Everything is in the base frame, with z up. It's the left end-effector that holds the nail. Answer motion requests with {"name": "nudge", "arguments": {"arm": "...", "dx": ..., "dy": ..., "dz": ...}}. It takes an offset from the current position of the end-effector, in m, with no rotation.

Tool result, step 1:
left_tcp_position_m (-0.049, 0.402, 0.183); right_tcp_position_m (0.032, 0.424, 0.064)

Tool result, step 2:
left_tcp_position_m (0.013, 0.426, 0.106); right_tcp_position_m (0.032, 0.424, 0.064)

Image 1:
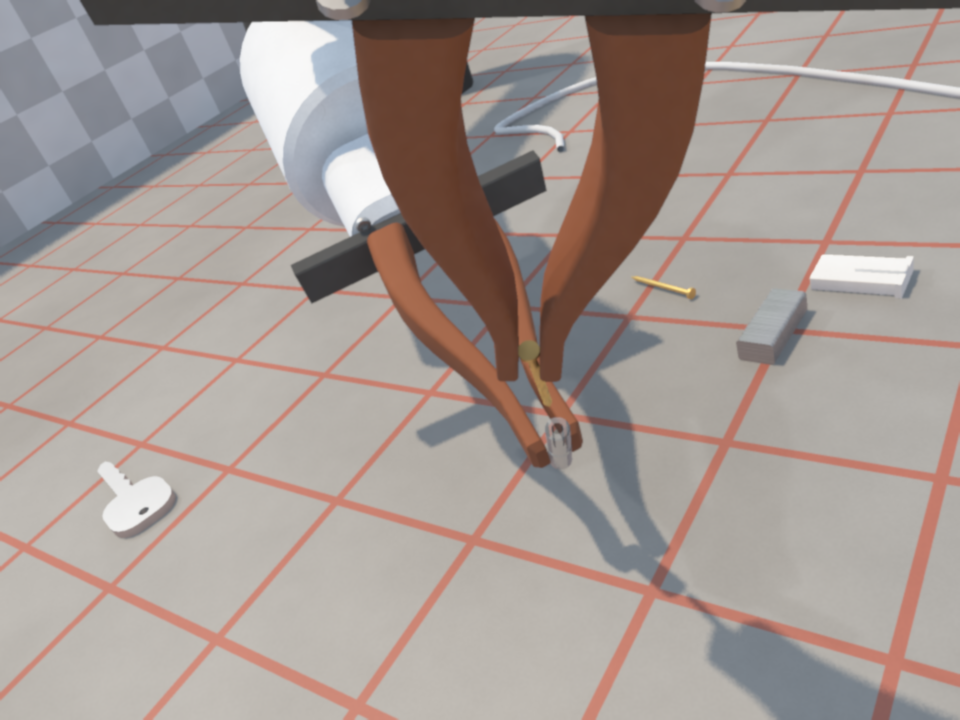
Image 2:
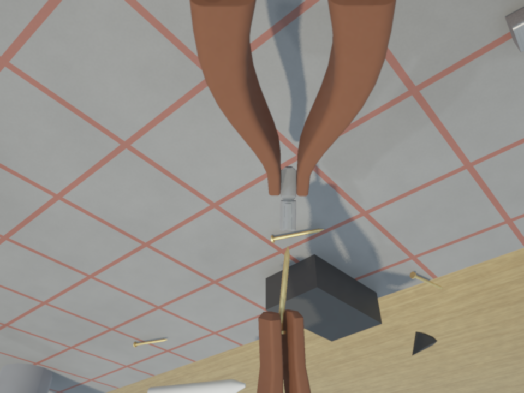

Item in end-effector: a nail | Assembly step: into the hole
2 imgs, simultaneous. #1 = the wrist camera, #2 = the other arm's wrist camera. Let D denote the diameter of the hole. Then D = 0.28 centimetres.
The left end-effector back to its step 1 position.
{"name": "nudge", "arguments": {"arm": "left", "dx": -0.062, "dy": -0.024, "dz": 0.077}}
